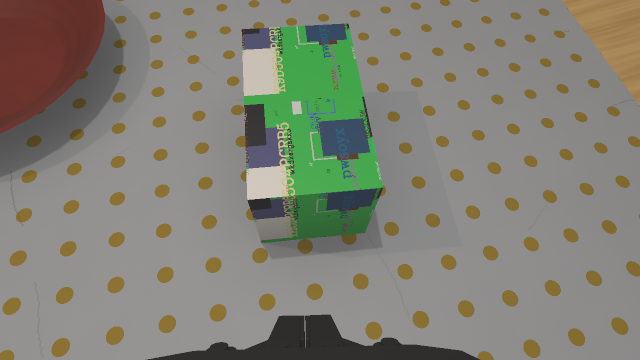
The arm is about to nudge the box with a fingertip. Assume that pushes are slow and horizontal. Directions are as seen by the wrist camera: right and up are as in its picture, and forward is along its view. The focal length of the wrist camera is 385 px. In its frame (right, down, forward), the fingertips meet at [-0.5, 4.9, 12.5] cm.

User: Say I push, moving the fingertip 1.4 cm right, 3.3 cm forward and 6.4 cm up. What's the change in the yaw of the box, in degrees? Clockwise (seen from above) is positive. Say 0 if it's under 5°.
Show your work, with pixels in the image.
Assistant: The push goes from [305, 330] to [343, 143].
In the image, it goes mostly up.
The center of mass is at [304, 133]. Projected to the push's height, it's at [304, 109].
The push's line passes right of the center of mass.
Pushing up, right of the center of mass, turns it counterclockwise.
Answer: -9

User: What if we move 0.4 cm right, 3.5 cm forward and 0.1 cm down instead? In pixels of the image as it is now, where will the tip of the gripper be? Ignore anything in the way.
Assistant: [319, 299]

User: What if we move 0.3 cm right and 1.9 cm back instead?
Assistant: [314, 356]
